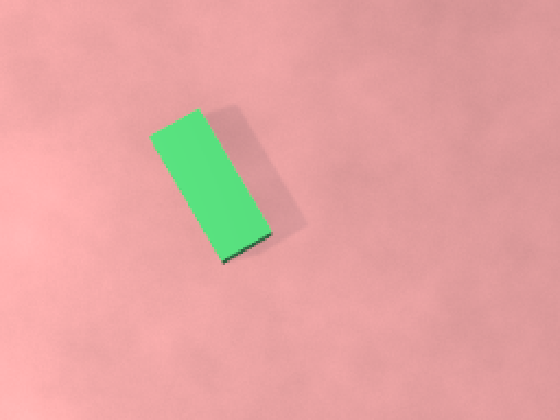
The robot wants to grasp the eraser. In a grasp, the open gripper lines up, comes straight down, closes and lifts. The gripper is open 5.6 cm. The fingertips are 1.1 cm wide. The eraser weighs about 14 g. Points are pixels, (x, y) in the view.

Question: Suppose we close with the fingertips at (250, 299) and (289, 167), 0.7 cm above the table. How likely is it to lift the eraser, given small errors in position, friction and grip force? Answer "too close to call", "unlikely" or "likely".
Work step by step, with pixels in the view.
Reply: Way in: clear.
The fingers overlap it by 0.5 cm from their tips.
They meet a corner or a slope.
That's too steep for friction to hold.
Answer: unlikely
